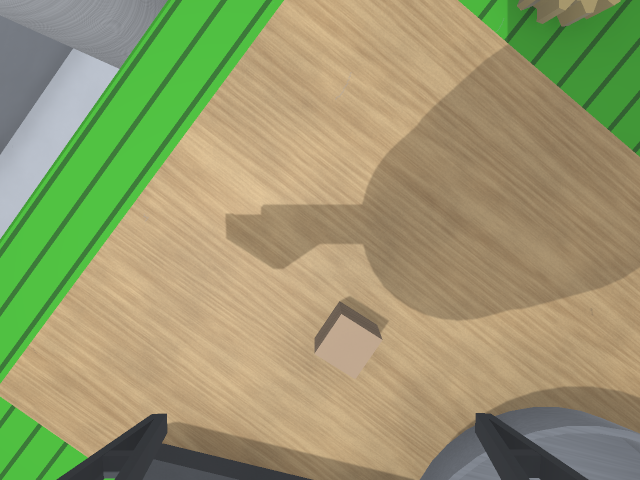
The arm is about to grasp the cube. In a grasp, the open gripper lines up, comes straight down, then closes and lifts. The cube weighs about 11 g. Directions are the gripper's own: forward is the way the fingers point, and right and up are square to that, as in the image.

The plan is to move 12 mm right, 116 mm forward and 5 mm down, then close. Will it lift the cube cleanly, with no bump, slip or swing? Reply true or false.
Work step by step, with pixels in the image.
Open fingertips: [259, 314] and [430, 314]
Their height above the table: 12 mm
Way in: clear.
The fingers overlap it by 11 mm from their tips.
They meet a corner or a slope.
That's too steep for friction to hold.
Answer: false

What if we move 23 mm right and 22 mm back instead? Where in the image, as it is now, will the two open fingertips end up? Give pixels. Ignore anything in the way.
[243, 470] and [606, 469]

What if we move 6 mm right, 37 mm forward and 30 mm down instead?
[217, 453] and [456, 453]

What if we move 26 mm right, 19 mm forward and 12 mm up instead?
[269, 353] and [543, 353]
